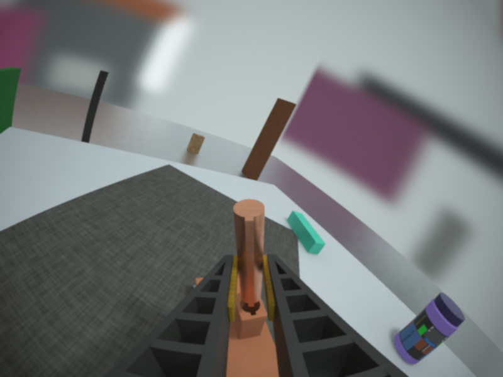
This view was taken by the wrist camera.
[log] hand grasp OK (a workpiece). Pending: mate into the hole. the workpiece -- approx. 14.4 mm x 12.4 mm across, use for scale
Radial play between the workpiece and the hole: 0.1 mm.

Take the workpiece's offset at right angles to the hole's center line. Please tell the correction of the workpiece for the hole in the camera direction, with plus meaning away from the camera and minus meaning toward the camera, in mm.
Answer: -1.6 mm
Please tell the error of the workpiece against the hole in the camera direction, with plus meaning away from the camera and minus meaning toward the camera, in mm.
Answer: +1.6 mm
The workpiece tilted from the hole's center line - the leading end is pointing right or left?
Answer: right
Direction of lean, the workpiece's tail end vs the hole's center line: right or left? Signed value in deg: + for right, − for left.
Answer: -6
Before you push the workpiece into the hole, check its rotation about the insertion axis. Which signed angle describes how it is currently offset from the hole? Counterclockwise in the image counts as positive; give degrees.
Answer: -15°
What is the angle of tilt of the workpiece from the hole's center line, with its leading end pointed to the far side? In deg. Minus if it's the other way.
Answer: 5
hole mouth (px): [250, 304]
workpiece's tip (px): [250, 294]
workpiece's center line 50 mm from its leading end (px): [249, 236]
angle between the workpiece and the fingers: 70°
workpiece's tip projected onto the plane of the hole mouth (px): [249, 302]
